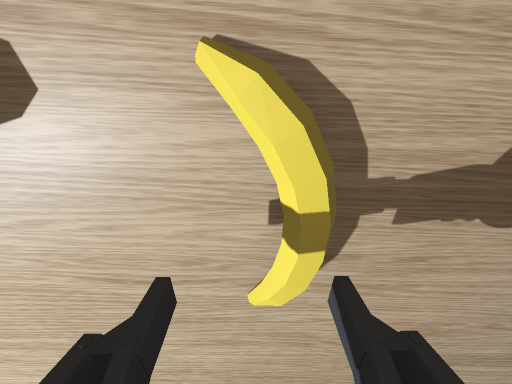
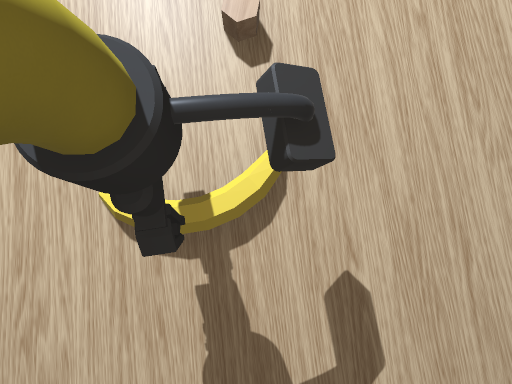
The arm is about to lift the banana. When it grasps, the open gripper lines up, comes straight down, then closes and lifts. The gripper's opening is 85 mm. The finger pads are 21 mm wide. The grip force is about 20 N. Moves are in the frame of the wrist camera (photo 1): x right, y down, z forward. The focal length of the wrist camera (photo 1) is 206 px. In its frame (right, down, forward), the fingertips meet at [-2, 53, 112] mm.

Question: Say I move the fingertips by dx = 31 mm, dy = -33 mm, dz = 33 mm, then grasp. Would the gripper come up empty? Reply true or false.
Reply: false

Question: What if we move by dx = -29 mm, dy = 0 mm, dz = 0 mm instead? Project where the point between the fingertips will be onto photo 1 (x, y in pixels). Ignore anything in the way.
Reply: [198, 290]
